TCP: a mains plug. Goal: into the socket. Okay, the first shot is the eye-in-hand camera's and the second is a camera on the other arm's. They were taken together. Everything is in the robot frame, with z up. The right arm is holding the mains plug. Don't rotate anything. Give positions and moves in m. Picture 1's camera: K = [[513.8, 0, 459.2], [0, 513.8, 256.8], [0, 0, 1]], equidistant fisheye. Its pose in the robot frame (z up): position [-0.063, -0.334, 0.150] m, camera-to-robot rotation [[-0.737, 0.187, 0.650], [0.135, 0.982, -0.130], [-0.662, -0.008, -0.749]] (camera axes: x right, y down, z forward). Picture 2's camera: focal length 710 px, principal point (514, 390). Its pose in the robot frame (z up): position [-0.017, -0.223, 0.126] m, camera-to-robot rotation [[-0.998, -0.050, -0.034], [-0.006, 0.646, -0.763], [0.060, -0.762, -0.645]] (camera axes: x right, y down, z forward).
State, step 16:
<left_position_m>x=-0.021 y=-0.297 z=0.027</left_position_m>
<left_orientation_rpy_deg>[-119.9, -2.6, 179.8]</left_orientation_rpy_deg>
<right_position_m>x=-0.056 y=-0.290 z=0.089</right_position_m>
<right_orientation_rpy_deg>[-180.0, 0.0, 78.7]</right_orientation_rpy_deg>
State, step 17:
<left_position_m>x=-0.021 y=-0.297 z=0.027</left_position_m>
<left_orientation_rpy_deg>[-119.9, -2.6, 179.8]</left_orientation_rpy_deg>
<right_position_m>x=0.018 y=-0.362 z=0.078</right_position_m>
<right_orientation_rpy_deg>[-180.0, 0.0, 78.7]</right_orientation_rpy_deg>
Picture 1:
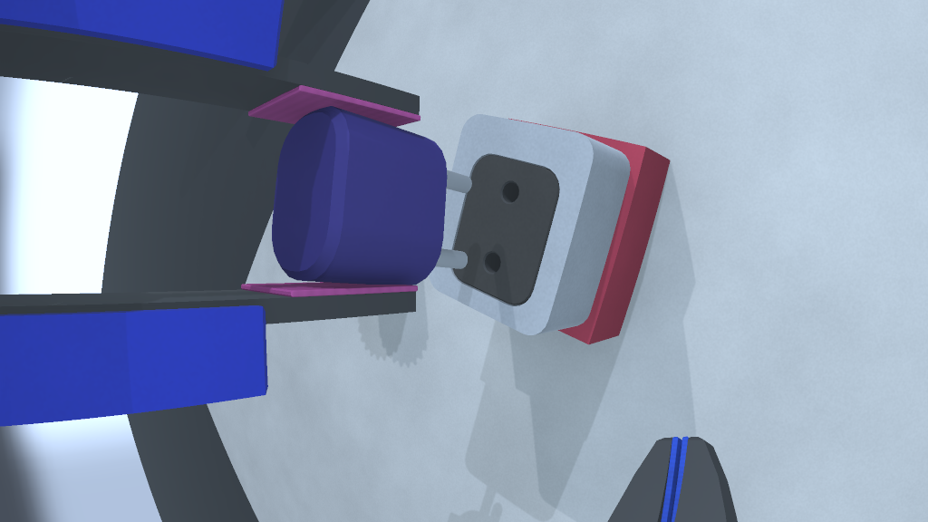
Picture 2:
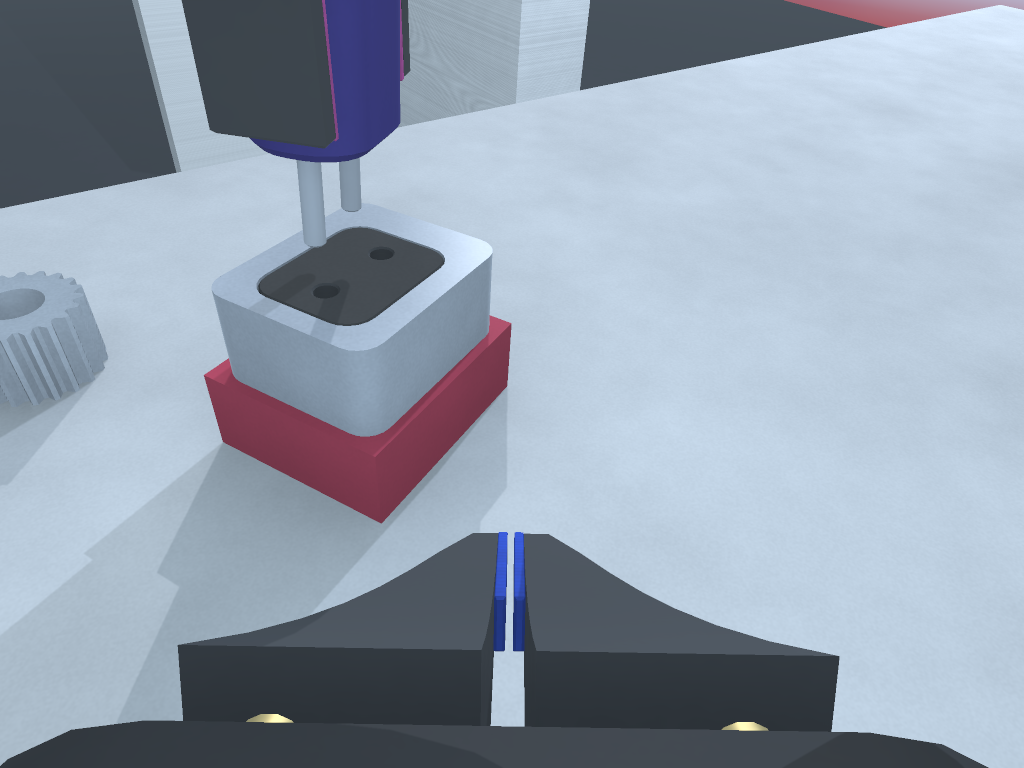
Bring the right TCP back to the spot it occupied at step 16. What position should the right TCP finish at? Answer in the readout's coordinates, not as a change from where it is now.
x=-0.056 y=-0.290 z=0.089
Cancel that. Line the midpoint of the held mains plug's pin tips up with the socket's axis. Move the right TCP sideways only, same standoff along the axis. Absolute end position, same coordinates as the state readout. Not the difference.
x=0.014 y=-0.360 z=0.078
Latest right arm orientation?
[-180.0, 0.0, 78.7]
